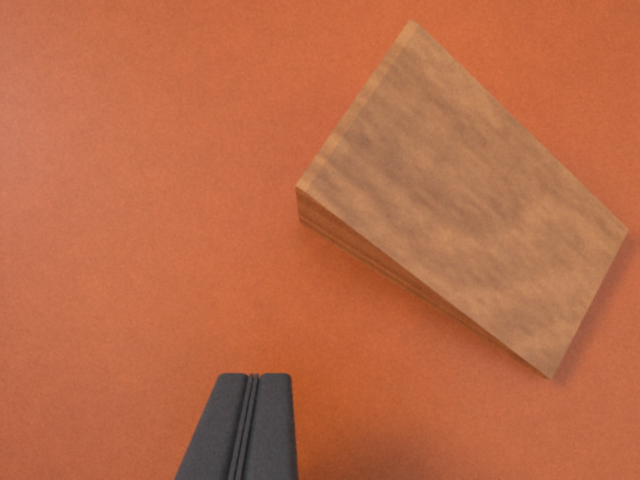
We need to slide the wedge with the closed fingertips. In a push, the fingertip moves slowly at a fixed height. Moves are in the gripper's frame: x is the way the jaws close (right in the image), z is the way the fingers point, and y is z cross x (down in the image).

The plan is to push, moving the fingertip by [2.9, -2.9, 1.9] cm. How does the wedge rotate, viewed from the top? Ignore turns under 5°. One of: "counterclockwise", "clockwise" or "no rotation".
no rotation
